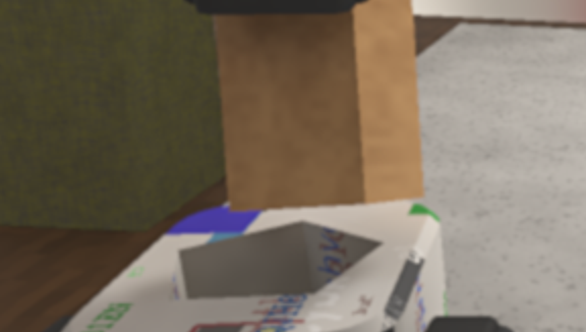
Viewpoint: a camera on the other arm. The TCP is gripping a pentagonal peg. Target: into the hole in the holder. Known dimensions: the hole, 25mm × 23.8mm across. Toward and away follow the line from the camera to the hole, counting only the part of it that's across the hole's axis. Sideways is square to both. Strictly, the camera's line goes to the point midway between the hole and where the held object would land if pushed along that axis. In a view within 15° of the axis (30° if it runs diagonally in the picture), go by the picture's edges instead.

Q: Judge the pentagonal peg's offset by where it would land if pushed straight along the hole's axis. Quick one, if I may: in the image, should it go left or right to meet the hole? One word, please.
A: left
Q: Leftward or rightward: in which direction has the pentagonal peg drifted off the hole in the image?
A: Rightward
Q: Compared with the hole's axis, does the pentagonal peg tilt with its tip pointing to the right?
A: no
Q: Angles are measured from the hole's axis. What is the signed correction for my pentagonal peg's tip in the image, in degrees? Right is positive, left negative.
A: 4°
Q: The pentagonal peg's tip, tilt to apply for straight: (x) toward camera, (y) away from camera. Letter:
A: y
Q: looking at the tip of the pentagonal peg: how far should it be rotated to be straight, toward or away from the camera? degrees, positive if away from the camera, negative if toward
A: +17°
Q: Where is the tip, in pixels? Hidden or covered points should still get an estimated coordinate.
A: [320, 204]
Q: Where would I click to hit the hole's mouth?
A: [272, 259]
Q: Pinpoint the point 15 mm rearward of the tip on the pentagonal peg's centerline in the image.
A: [312, 78]
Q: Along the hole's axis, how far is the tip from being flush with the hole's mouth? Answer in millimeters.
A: 6.8 mm
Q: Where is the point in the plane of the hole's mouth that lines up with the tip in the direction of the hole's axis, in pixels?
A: [327, 256]
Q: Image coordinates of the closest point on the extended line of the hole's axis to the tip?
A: [264, 206]
